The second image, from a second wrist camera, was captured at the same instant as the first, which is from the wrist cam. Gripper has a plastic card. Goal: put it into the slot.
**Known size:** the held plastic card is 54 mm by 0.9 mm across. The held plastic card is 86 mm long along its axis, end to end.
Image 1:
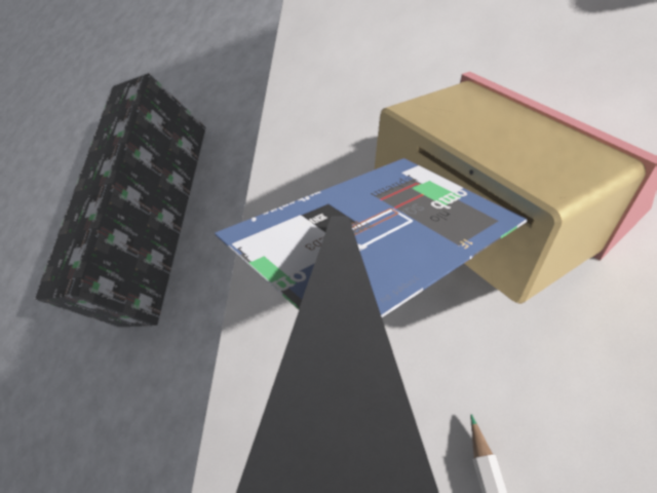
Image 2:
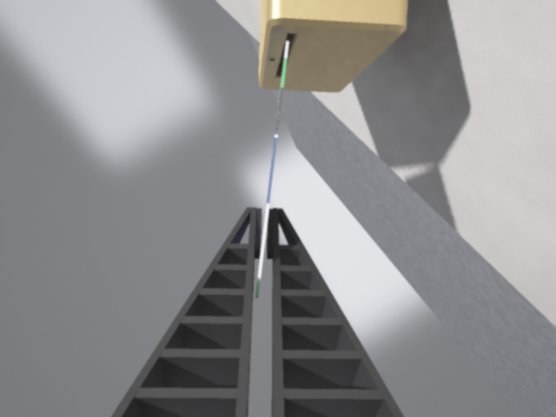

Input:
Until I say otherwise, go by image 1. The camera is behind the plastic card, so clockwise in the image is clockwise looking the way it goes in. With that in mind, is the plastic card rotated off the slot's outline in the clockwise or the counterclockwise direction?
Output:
It's rotated off in the counterclockwise direction.
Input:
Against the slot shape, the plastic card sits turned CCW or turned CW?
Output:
CCW
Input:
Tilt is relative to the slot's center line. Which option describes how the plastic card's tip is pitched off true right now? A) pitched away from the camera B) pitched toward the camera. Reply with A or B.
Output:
A
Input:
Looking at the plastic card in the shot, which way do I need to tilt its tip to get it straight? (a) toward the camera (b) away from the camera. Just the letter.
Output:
a
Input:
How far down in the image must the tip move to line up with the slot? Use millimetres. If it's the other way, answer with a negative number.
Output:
0.0
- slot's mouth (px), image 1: [468, 183]
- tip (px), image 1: [459, 187]
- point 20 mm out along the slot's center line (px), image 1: [429, 201]
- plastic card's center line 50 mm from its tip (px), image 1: [364, 234]
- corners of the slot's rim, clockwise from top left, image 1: [417, 147], [532, 220], [529, 226], [417, 152]
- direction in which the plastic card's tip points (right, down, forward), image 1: [0.74, -0.36, 0.56]
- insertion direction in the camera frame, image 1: [0.82, -0.38, 0.43]
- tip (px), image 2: [283, 72]
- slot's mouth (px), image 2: [284, 59]
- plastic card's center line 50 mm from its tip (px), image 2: [268, 194]
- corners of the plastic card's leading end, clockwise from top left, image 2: [286, 42], [288, 42], [281, 94], [279, 93]
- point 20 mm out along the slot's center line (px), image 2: [282, 110]
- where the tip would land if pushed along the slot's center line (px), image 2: [283, 59]
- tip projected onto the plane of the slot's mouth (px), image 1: [469, 182]
